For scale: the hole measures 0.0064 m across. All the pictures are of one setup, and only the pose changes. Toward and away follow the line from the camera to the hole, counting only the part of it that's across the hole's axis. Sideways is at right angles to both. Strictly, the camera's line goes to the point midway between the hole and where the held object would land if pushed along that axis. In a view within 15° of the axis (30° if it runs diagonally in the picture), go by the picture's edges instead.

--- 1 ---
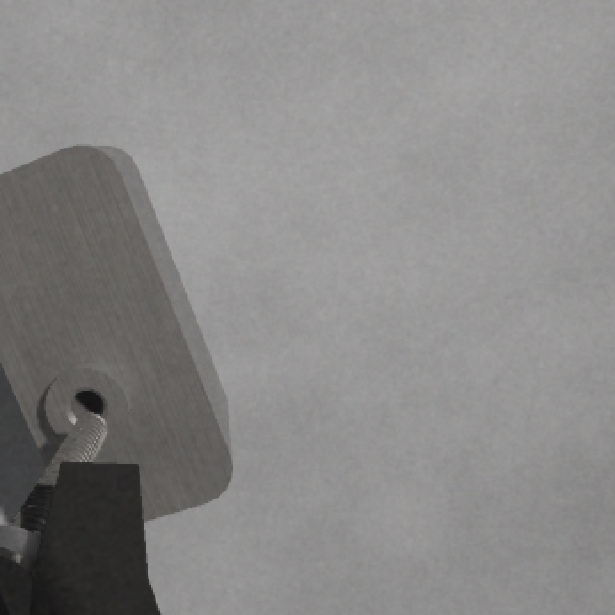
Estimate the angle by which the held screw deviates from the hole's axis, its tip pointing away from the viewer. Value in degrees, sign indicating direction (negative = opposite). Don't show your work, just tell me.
-2

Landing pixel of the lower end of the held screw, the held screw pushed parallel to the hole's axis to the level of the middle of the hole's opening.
(101, 405)

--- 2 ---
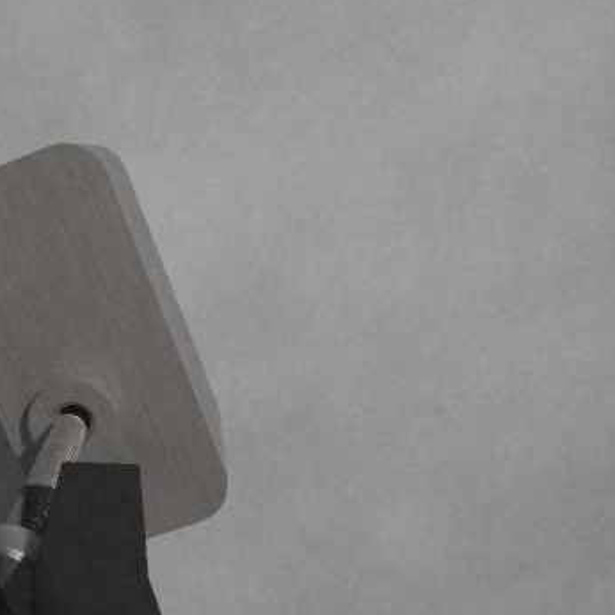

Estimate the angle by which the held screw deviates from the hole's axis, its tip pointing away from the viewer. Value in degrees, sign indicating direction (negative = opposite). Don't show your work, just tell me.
0

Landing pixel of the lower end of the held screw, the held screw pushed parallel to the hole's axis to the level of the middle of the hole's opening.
(72, 423)

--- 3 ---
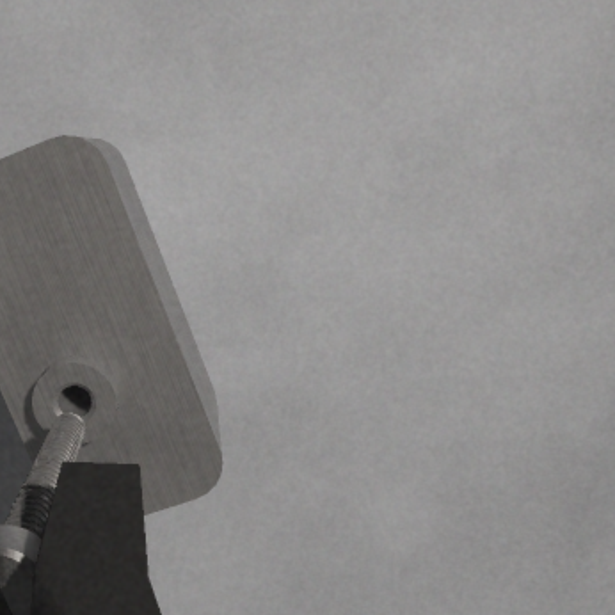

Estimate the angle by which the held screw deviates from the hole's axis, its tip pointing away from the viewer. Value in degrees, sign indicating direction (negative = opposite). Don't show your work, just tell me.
0

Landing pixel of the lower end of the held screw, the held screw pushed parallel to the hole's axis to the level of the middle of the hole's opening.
(77, 409)

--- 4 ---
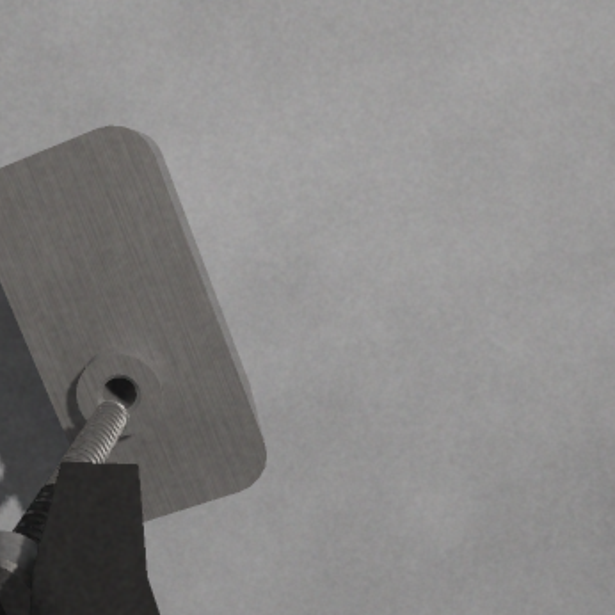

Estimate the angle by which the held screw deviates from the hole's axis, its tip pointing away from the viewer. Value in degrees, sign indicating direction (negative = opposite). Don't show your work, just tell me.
-8

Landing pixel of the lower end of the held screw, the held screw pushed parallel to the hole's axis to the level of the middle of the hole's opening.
(118, 395)

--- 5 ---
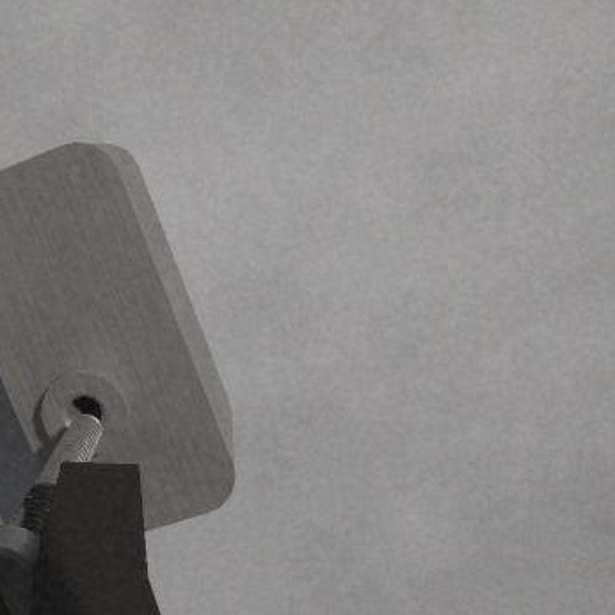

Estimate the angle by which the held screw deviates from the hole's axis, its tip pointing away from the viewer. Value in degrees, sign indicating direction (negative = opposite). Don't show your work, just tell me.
-1

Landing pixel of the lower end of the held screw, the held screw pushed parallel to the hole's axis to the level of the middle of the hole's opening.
(93, 415)

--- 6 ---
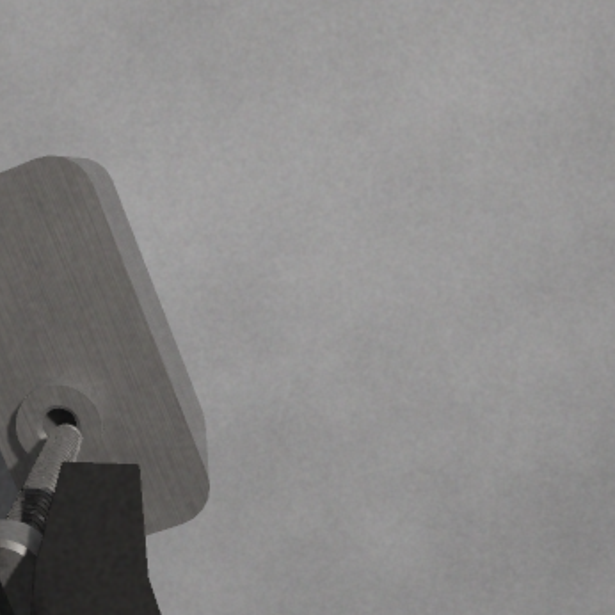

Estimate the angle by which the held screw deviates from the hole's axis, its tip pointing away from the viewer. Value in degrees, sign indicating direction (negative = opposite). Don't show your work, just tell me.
+2

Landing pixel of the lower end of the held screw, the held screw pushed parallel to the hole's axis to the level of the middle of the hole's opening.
(71, 427)
